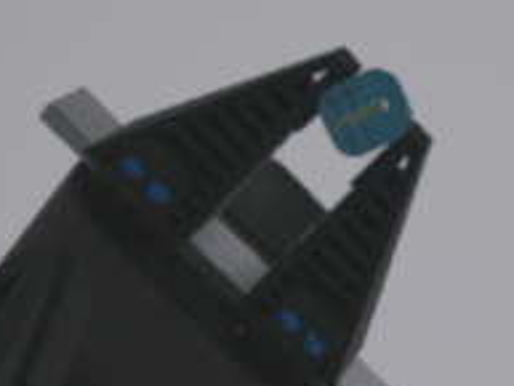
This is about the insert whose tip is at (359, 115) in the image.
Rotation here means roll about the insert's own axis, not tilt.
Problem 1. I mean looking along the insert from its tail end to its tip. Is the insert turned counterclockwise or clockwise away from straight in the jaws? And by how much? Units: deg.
19 degrees counterclockwise
